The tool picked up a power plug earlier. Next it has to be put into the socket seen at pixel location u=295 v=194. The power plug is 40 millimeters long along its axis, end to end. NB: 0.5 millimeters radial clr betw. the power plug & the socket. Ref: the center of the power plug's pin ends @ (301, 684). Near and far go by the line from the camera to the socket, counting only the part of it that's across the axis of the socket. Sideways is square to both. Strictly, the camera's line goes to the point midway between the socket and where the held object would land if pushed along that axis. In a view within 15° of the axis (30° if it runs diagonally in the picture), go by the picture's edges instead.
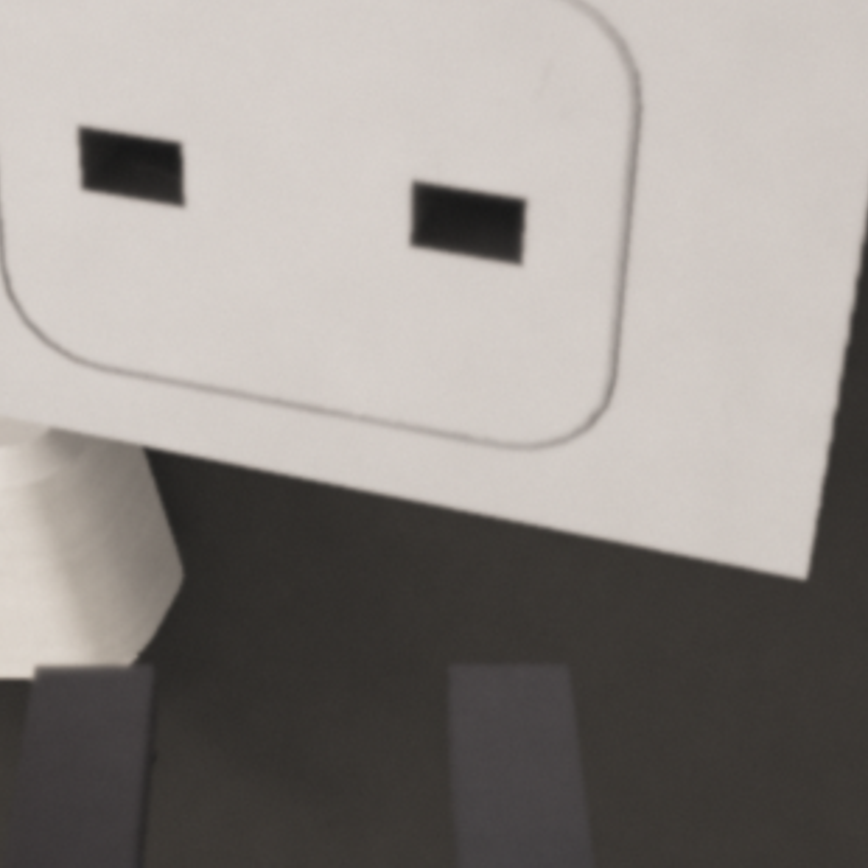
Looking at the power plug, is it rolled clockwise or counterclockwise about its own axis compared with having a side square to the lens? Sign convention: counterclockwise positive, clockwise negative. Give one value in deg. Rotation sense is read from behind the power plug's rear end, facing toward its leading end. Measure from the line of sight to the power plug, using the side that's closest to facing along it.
1.1
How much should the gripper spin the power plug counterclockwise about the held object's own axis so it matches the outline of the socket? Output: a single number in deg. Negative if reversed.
0.0
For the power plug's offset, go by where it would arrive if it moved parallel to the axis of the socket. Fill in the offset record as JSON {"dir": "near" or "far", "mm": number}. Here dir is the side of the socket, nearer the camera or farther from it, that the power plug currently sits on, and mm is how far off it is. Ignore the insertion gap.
{"dir": "far", "mm": 9}
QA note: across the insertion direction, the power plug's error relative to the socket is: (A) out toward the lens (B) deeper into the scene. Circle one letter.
B
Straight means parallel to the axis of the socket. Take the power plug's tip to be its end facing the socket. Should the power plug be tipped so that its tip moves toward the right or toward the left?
Its tip should move toward the right.
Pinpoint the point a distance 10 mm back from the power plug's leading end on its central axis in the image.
(299, 835)
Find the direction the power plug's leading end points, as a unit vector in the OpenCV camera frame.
[0.00, -0.56, 0.83]
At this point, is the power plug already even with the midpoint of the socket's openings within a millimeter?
No
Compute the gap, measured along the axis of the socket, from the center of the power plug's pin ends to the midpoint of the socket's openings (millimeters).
28
